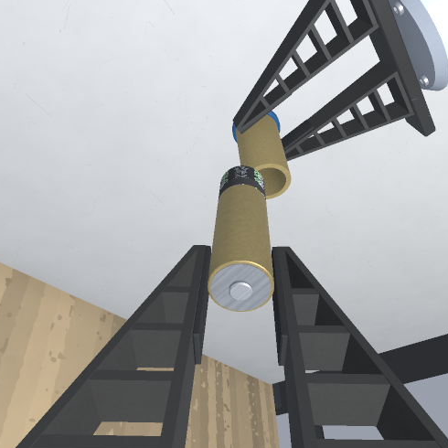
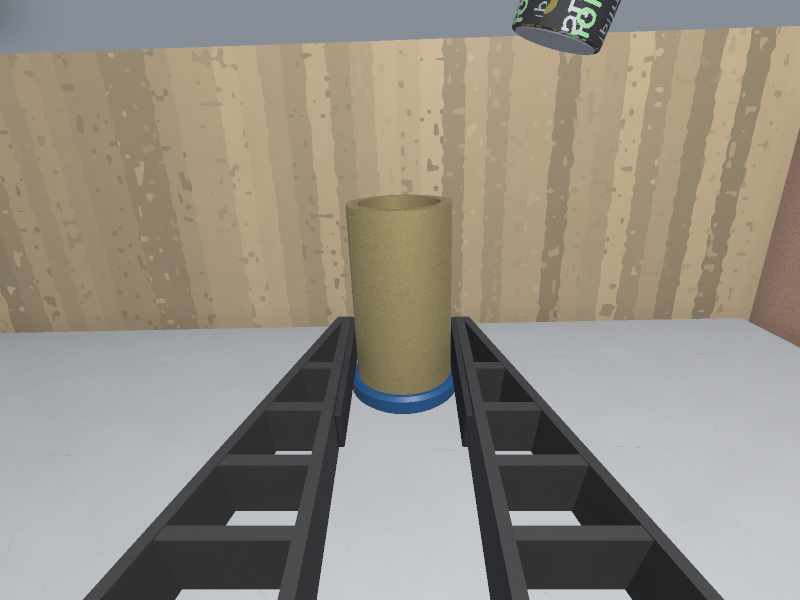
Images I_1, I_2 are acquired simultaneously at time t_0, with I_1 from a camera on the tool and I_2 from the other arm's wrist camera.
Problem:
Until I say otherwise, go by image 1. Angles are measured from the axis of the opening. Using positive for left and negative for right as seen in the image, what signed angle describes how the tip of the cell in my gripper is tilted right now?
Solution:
-3°
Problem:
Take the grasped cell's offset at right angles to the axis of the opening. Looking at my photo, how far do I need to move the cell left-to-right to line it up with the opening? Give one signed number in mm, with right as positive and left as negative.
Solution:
+9 mm
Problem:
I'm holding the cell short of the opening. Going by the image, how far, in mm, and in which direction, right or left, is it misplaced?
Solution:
9 mm, left
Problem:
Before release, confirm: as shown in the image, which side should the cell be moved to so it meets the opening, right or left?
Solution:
Right
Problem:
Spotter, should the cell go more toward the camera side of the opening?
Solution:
No
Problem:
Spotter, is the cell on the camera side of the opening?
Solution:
Yes
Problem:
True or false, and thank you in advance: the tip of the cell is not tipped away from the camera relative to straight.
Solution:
False
